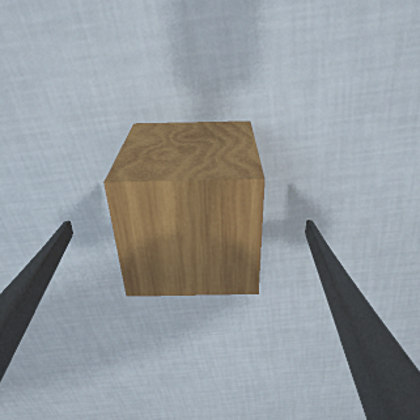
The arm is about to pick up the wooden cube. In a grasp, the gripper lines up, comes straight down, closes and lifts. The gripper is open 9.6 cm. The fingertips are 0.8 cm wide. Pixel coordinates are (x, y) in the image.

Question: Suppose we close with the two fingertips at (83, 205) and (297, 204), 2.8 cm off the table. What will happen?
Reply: It's held firmly, and lifts cleanly.
